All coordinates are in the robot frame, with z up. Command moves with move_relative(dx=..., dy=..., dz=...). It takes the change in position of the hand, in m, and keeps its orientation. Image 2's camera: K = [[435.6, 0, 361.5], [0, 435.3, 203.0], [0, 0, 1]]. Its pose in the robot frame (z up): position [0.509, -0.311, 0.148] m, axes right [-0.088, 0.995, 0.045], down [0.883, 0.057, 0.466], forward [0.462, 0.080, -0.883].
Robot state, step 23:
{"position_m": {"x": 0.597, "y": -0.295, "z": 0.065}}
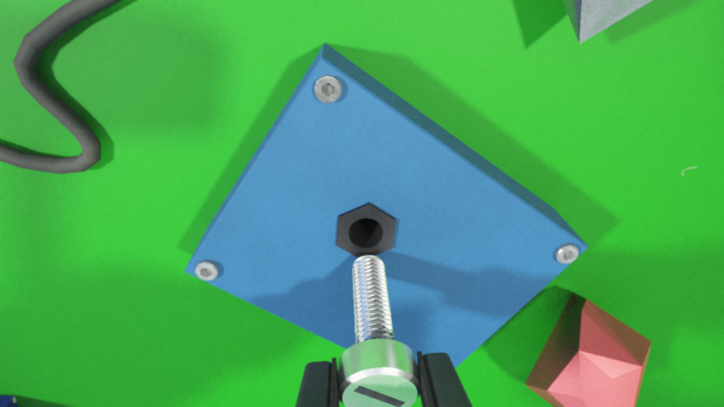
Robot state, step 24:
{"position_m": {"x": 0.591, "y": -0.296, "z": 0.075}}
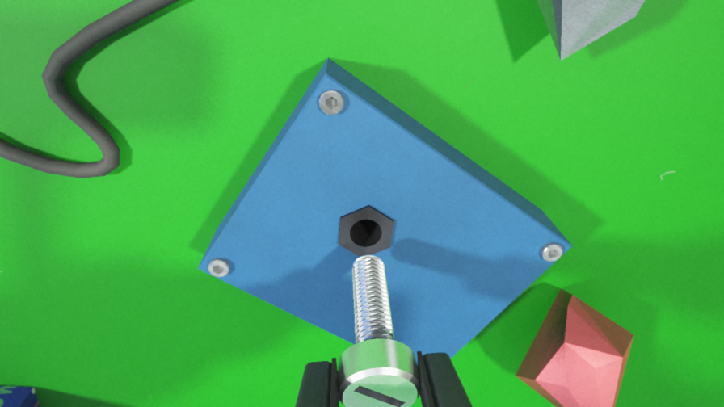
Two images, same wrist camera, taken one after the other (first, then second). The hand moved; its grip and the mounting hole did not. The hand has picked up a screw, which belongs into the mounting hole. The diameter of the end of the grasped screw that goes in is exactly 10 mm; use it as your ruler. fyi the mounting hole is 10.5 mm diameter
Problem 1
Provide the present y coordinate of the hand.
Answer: -0.296

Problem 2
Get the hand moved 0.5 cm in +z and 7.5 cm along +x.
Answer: move_relative(dx=0.075, dy=0.000, dz=0.005)

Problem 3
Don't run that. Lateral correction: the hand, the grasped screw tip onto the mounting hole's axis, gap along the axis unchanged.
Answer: move_relative(dx=-0.005, dy=-0.001, dz=0.000)

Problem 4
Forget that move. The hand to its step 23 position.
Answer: move_relative(dx=0.006, dy=0.001, dz=-0.010)
